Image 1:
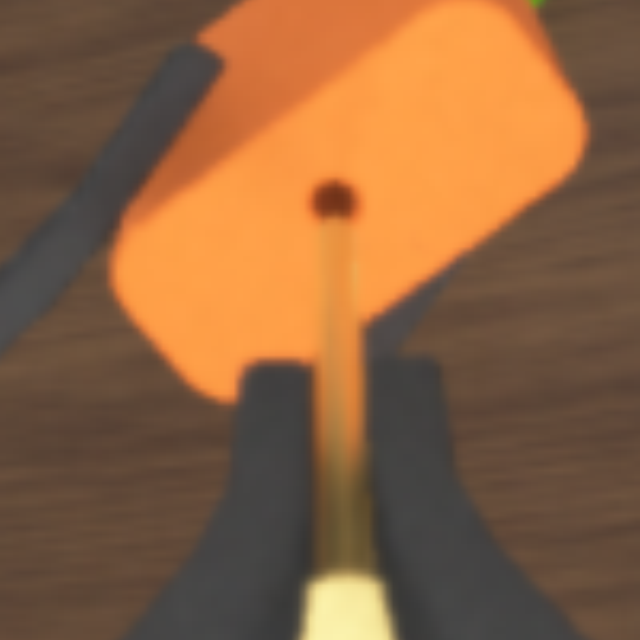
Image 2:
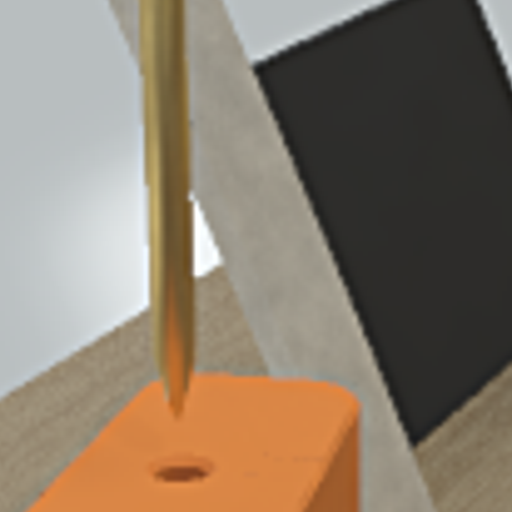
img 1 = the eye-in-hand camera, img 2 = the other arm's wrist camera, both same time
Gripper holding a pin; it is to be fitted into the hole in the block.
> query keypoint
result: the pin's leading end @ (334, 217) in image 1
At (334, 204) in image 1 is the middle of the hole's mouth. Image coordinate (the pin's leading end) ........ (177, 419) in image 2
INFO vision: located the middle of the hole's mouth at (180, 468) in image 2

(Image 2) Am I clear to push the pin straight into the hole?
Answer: Yes. It's lined up and straight, so push it straight in.
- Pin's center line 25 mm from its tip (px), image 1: (338, 330)
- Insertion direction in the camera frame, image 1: [0.00, -0.22, 0.98]
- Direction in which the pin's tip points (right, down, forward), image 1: [0.00, -0.22, 0.98]
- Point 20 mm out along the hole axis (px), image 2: (170, 203)
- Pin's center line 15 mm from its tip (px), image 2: (170, 219)
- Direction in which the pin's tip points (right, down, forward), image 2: [0.04, 0.95, 0.30]
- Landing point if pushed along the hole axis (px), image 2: (179, 467)
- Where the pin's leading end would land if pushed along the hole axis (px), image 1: (333, 202)
